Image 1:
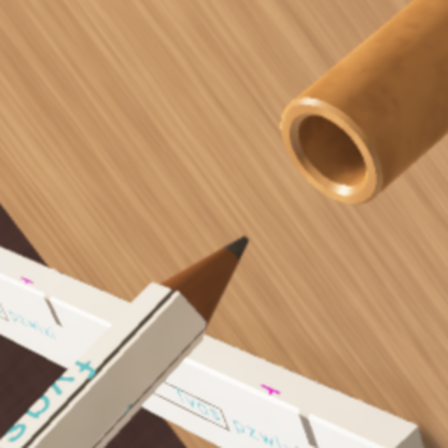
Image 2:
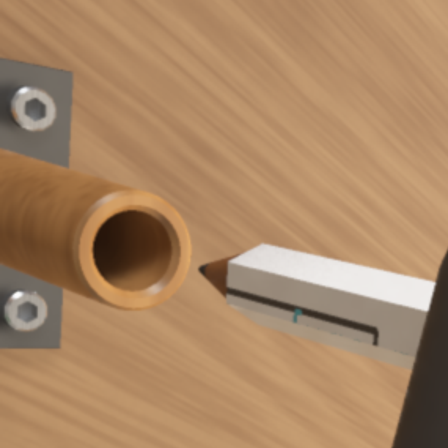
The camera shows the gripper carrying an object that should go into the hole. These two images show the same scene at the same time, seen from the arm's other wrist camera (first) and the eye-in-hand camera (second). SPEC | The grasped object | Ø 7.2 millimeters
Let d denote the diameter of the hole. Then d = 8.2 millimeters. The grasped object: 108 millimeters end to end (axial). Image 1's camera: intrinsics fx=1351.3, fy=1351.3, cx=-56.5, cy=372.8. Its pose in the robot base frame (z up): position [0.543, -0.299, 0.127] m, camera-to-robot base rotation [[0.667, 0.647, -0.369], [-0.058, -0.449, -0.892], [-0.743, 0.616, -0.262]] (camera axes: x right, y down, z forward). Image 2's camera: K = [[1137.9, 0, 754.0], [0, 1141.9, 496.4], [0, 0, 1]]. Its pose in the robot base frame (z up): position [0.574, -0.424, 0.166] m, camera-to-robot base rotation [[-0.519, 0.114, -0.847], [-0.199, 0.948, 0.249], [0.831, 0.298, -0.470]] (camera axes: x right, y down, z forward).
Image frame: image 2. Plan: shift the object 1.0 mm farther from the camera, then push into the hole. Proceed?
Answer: Not yet. Swing the object's rear end 2° down in the image and 5° farther from the camera, pivoting on its leading end. Then make that move, and guide it straight in.
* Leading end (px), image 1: (246,238)
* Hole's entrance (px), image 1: (327,154)
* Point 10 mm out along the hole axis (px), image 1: (255,216)
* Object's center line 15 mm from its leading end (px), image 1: (141,349)
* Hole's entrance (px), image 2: (136,252)
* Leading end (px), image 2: (201,269)
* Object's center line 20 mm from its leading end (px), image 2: (326,301)
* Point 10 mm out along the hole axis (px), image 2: (196,272)
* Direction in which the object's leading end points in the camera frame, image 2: [-0.80, -0.25, 0.55]
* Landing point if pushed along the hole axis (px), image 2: (129,244)
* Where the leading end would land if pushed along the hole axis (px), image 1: (332,164)

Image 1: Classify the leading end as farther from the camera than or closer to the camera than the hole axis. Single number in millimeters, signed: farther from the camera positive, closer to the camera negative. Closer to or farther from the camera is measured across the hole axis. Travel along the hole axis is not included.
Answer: 0.4

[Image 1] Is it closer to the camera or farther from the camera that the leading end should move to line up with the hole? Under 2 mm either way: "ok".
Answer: ok
